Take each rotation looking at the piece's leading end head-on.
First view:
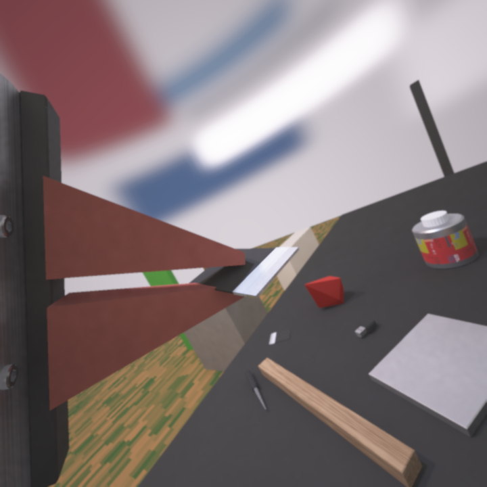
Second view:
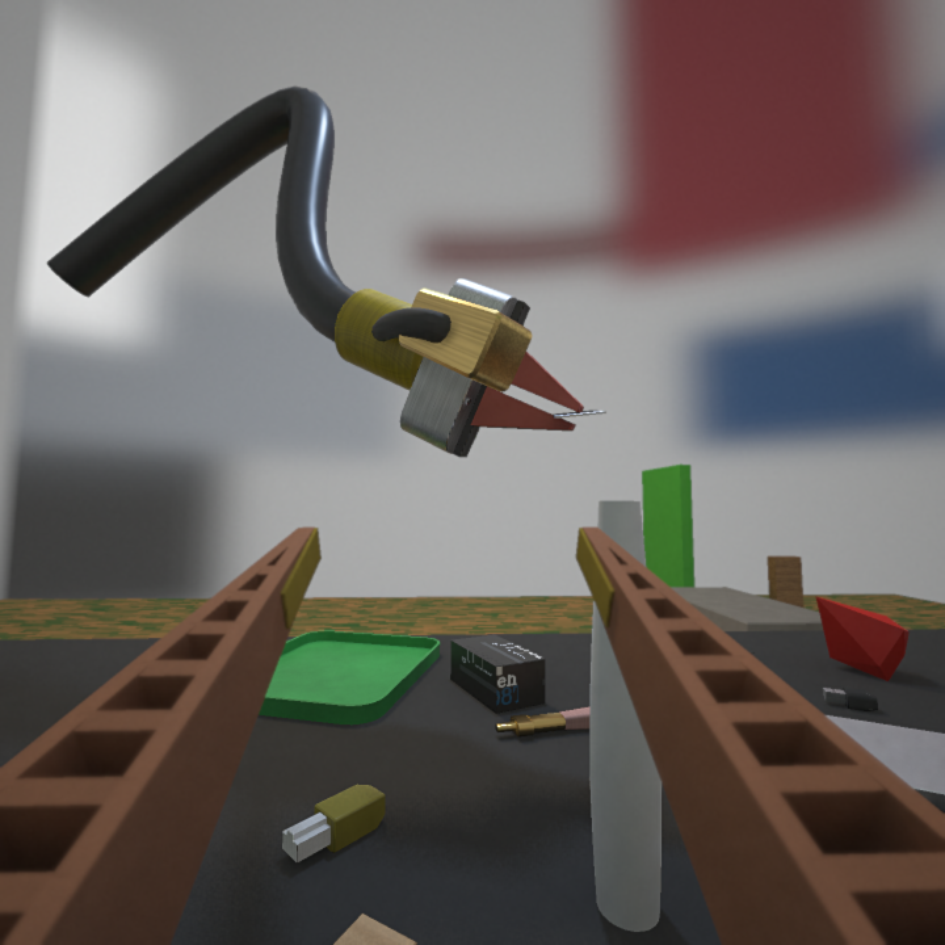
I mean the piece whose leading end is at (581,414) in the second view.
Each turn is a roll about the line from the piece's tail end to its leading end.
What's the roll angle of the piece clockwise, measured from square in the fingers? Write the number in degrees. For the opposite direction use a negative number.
-29
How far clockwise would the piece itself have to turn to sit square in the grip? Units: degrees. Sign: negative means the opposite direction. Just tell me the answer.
29
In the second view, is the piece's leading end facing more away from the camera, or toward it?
Toward
